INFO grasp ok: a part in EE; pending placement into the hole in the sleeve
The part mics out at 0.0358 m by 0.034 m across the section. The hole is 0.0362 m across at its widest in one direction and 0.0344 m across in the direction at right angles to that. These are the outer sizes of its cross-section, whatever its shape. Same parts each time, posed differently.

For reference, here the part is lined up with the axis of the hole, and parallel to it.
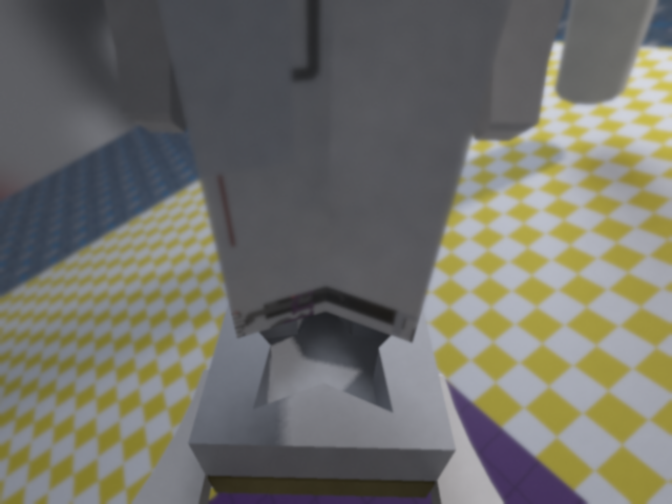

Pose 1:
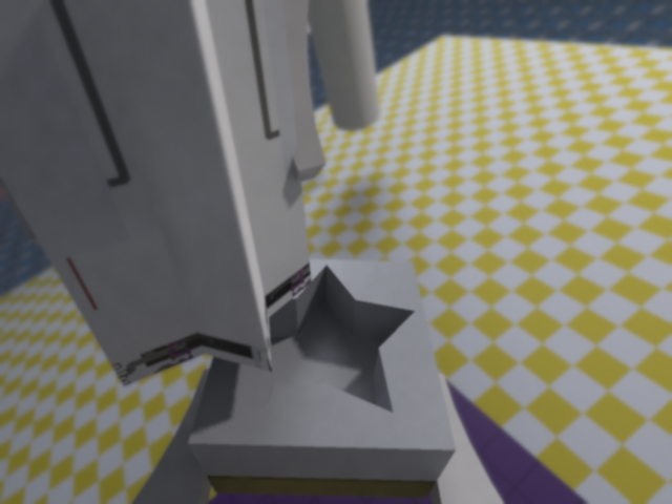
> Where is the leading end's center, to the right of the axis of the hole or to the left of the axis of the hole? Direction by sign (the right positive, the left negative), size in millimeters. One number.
-19.4
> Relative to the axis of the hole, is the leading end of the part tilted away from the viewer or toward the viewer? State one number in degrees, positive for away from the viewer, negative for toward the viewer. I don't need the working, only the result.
-8
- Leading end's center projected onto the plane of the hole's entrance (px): (220, 326)

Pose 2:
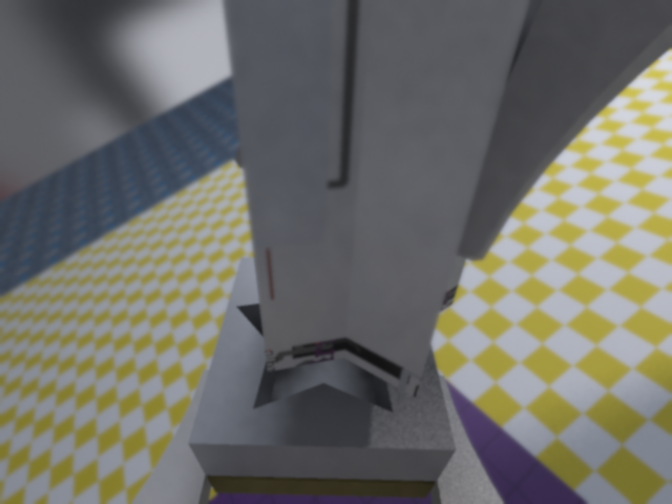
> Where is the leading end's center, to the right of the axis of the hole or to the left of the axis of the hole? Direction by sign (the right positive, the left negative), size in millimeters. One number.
4.9
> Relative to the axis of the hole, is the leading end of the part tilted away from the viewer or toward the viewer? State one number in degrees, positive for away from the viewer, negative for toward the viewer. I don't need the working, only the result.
-5
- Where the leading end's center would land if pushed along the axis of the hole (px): (351, 332)

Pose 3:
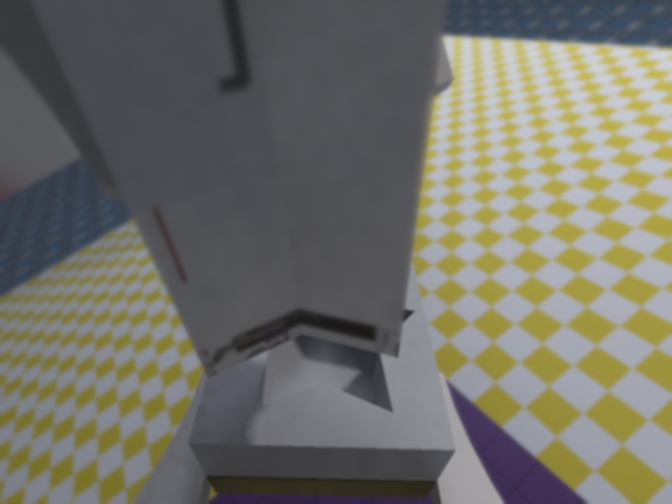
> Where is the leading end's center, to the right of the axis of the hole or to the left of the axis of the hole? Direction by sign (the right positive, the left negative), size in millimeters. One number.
-4.1
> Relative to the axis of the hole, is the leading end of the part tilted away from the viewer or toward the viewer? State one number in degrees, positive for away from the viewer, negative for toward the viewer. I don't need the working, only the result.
-1
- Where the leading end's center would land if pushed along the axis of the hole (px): (302, 352)
